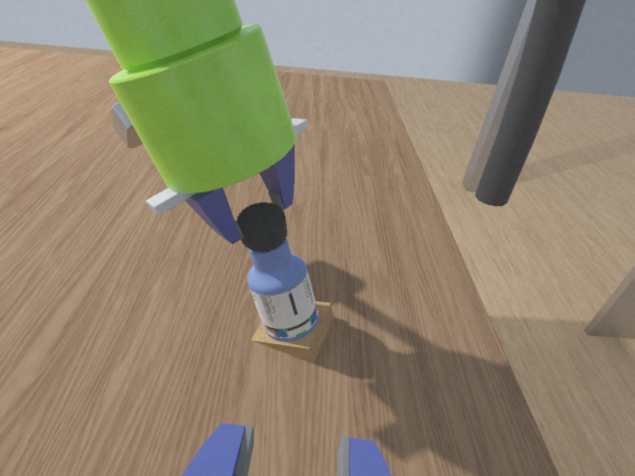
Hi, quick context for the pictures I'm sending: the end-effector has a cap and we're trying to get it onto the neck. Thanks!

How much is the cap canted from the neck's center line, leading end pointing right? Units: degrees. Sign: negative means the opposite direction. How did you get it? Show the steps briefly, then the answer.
Leading end at (264, 234)
10 mm back along its center line: (262, 224)
If it were straight, that would be at (260, 222)
The difference has a component of 1.1 px right
At about 1.45 px/mm, that's 1.1 / 1.45 = 0.8 mm
Its rear end leans asin(0.8 / 10) = 5° that way, so its leading end points left
Final answer: -5

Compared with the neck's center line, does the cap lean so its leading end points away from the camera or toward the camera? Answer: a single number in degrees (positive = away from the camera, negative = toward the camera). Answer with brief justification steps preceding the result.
Leading end at (264, 234)
10 mm back along its center line: (262, 224)
If it were straight, that would be at (260, 222)
The difference has a component of 2.0 px toward the camera
At about 0.65 px/mm, that's 2.0 / 0.65 = 3.1 mm
Its rear end leans asin(3.1 / 10) = 18° that way, so its leading end points away from the camera
Final answer: 18

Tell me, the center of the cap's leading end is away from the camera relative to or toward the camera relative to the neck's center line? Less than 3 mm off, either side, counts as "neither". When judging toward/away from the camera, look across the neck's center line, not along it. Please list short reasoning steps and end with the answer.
Leading end at (264, 234), neck at (267, 241)
Gap along the axis ≈ 7.2 mm
Pushed straight on, it lands at (266, 242)
Its miss has a component of 0.6 px toward the camera
Scale that way ≈ 0.69 px/mm
Offset = 0.6 / 0.69 = 0.9 mm
Final answer: neither
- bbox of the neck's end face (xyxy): [248, 231, 285, 252]
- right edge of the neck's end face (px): (285, 236)
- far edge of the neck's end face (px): (264, 233)
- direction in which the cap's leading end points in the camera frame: [0.04, 0.66, 0.75]
